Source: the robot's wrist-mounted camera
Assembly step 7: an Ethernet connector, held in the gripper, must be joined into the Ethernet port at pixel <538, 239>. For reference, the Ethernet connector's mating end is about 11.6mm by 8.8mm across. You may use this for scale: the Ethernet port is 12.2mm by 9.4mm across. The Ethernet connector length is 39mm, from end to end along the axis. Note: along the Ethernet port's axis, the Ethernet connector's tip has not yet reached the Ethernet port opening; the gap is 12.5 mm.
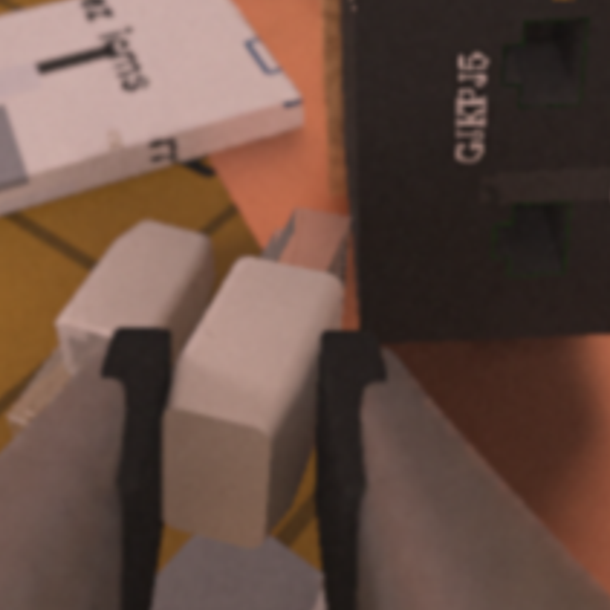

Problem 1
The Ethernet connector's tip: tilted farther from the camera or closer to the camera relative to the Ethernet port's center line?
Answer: Farther

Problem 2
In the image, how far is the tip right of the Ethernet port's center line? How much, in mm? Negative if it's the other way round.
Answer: -27

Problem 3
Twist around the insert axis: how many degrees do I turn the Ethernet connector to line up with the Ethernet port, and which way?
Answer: 4°, counterclockwise

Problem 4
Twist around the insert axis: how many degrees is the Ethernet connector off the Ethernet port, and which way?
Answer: 4°, clockwise

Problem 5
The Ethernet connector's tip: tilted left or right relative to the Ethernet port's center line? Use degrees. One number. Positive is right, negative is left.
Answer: 13

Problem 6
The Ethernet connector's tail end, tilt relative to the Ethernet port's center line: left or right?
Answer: Left

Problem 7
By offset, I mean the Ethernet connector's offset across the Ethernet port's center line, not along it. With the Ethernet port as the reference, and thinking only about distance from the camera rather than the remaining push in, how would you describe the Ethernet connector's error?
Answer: Closer to the camera than the target

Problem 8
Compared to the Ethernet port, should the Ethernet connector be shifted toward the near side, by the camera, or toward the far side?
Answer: Toward the far side, 15 mm.

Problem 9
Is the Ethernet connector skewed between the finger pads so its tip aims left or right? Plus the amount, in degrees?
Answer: Right, 17°
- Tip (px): x=320, y=254
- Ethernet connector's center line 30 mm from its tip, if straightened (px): x=332, y=481
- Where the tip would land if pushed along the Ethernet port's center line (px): x=316, y=184
